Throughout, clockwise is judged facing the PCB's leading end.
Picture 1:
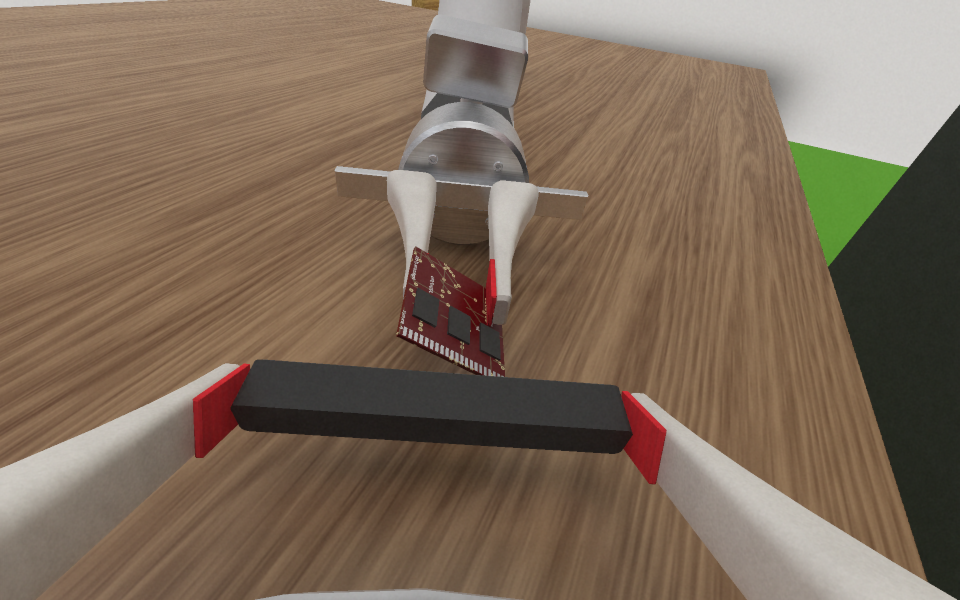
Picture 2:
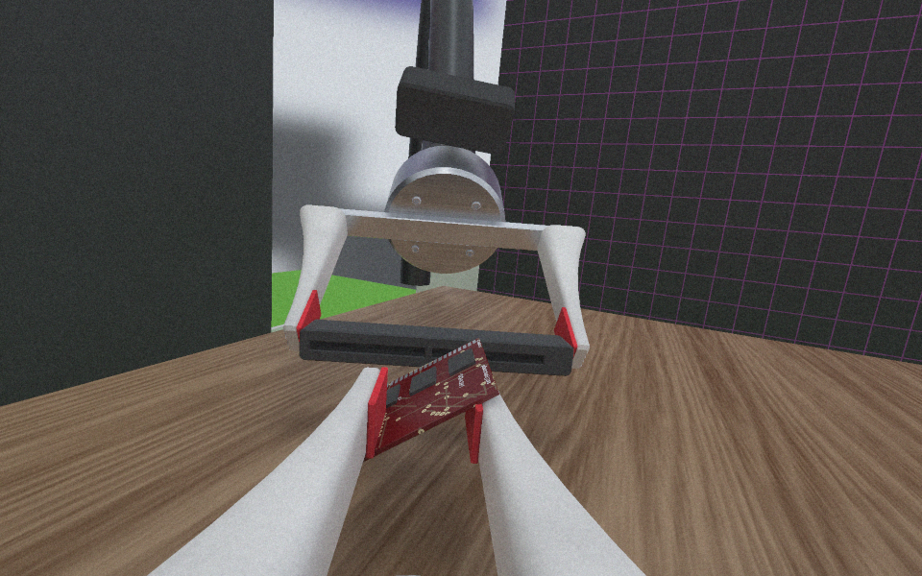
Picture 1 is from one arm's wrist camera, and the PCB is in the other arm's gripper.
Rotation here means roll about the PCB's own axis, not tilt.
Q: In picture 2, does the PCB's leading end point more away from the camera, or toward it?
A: away
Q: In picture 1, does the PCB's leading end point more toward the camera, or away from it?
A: toward
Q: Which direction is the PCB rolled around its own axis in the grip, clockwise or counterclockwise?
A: clockwise
